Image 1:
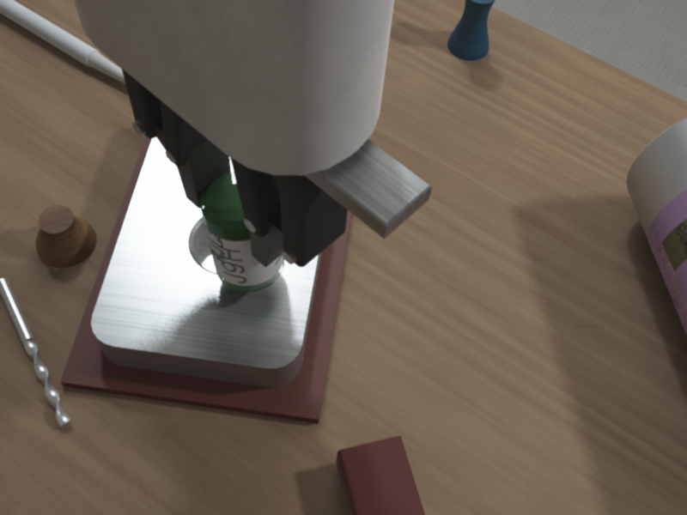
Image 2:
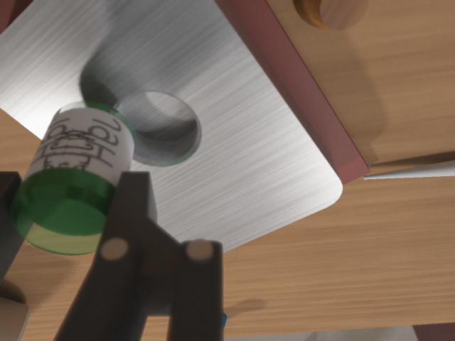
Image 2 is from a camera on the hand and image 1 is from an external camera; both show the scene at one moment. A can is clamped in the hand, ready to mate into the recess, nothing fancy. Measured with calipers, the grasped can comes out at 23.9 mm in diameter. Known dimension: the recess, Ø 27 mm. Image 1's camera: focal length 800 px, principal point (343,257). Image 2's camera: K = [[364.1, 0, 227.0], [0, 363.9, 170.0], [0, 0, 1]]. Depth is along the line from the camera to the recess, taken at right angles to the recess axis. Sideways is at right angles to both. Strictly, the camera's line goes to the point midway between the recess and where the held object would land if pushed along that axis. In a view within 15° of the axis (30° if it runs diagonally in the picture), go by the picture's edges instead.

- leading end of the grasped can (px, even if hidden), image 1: (250,266)
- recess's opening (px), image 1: (229,240)
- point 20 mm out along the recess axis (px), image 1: (225,208)
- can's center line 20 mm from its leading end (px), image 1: (244,230)
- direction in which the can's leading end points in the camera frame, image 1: [0.01, 0.59, 0.81]
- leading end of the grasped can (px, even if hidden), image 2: (94,132)
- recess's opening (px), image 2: (155,131)
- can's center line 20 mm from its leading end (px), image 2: (81,177)
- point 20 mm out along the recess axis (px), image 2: (145,172)
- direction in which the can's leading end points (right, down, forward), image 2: [-0.10, -0.66, 0.74]
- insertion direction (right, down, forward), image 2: [0.00, -0.65, 0.76]
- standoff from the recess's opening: 7 mm
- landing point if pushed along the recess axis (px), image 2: (100,119)
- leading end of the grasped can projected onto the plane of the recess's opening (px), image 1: (251,276)
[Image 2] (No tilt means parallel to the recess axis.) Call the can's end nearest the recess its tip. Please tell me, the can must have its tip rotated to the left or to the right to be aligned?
To the right.
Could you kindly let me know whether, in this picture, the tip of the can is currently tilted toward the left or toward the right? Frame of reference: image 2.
The tip is tilted toward the left.
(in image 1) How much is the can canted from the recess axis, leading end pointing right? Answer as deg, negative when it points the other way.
3
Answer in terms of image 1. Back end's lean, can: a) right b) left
b
